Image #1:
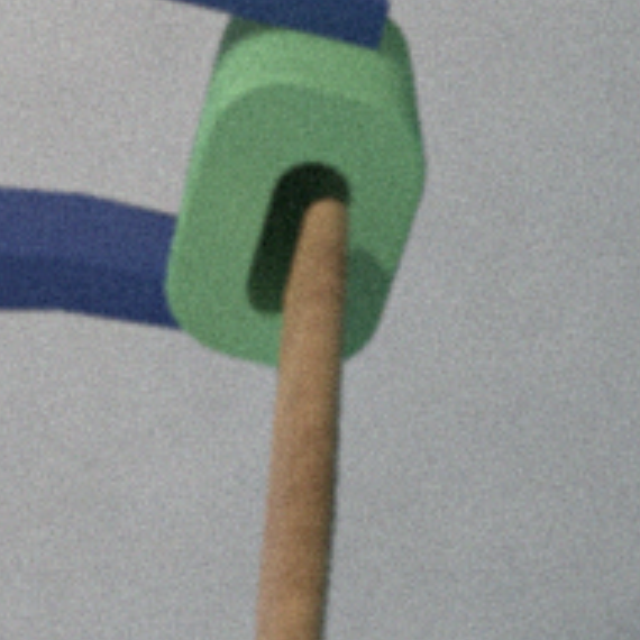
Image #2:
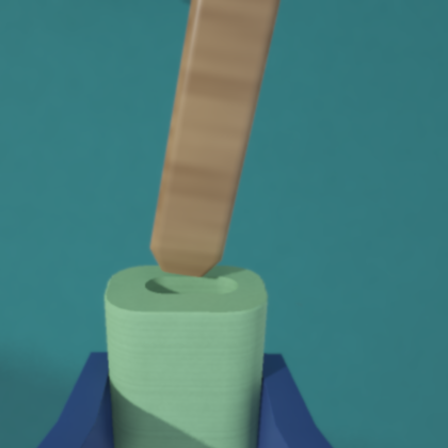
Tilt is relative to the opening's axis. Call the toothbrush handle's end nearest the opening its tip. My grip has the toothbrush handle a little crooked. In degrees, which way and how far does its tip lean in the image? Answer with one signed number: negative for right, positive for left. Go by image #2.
10°
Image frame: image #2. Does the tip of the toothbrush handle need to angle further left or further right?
Further right
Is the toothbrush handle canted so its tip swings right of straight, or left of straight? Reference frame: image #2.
Left
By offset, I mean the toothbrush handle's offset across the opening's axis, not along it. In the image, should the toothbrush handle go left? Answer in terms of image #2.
No
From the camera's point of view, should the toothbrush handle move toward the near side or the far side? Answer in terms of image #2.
Toward the near side.
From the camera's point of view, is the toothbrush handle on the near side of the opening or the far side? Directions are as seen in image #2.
The far side.
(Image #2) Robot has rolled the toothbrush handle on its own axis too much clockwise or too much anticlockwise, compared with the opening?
anticlockwise
